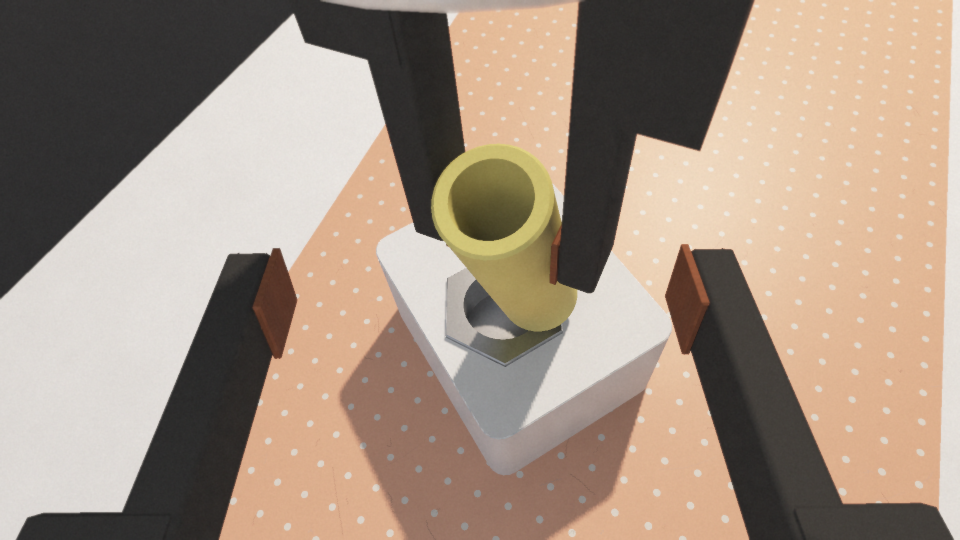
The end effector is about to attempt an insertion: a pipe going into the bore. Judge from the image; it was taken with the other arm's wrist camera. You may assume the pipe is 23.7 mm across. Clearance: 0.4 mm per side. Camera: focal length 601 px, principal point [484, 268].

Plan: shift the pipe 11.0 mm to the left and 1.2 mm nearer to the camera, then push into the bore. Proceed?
No. Swing the pipe's top 8 degrees to the right and 15 degrees further from the camera, pivoting on its tip. Then make that move, and push it straight in.
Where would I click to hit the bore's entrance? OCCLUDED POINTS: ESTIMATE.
[502, 303]
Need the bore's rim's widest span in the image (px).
79
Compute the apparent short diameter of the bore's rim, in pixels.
69
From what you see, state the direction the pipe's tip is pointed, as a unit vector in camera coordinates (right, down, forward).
[0.21, 0.28, 0.94]
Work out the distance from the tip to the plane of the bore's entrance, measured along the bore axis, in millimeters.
3.6
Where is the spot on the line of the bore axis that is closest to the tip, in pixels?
[502, 297]
